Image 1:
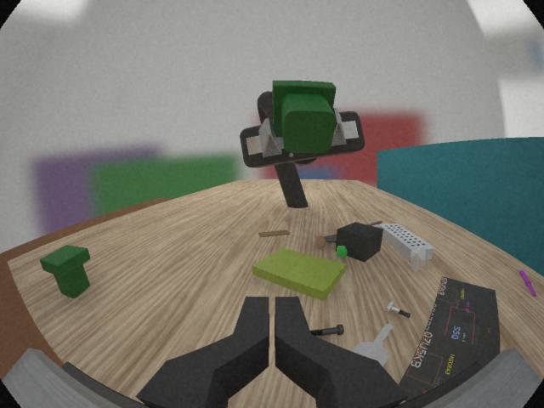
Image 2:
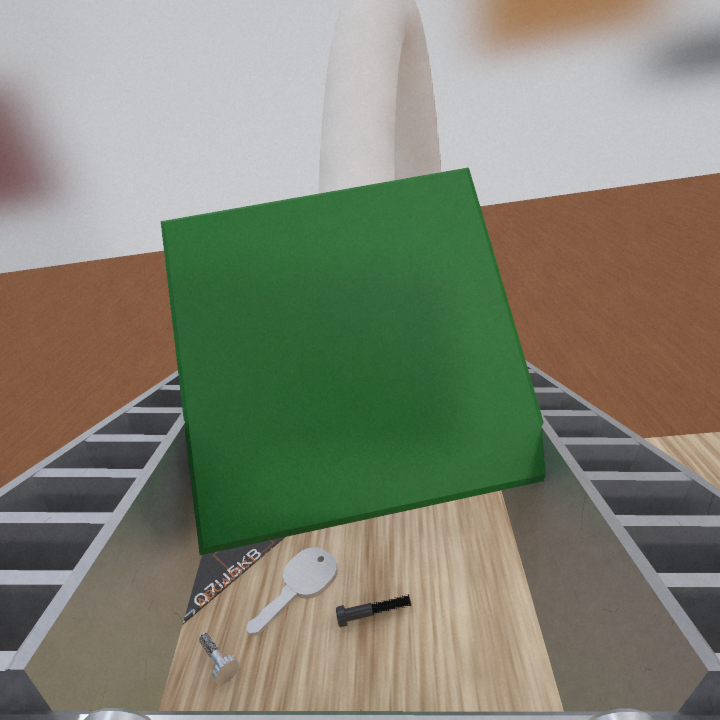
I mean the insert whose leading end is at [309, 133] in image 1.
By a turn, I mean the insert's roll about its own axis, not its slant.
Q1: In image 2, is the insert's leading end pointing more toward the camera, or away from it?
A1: away
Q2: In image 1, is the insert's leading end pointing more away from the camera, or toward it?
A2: toward
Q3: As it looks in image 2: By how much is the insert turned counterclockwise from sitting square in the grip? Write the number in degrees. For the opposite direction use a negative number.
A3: 12
